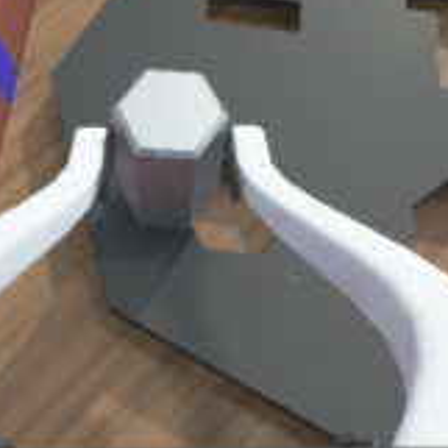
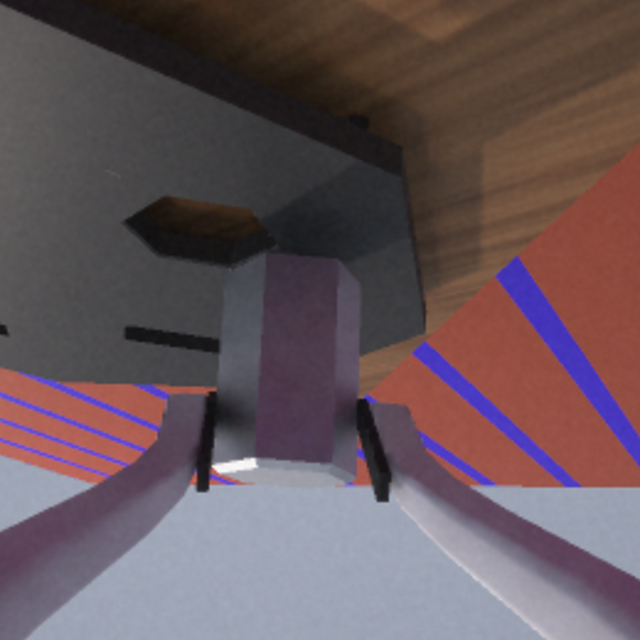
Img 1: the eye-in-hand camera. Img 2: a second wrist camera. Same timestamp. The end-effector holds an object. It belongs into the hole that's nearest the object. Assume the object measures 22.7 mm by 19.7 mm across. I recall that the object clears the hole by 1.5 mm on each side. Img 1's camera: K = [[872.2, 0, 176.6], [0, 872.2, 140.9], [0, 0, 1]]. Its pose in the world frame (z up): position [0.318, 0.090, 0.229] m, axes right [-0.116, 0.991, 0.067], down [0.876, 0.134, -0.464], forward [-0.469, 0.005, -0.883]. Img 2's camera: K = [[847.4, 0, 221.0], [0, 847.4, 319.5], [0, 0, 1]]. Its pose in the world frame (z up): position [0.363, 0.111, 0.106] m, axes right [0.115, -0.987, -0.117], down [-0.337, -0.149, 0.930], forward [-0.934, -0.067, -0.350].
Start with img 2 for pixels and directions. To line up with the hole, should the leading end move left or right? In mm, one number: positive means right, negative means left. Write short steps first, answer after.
Leading end at [293, 272], hole at [201, 235]
Gap along the axis ≈ 4.2 mm
Pushed straight in, it lands at [296, 249]
Its miss has a component of 96.0 px right
Scale that way ≈ 5.93 px/mm
Offset = 96.0 / 5.93 = 16.2 mm
Final answer: -16.2
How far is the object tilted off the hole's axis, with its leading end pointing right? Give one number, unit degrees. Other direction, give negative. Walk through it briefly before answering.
Leading end at [293, 272]
30 mm back along its center line: [285, 450]
If it were straight, that would be at [277, 448]
The difference has a component of 8.9 px right
At about 6.44 px/mm, that's 8.9 / 6.44 = 1.4 mm
Its rear end leans asin(1.4 / 30) = 3° that way, so its leading end points left
Final answer: -3
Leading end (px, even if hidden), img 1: [167, 188]
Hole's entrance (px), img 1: [235, 205]
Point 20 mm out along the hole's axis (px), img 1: [247, 167]
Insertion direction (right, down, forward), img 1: [-0.07, 0.46, 0.88]
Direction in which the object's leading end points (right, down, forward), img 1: [-0.02, 0.49, 0.87]
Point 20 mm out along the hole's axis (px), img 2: [185, 347]
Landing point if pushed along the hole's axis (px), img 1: [166, 196]
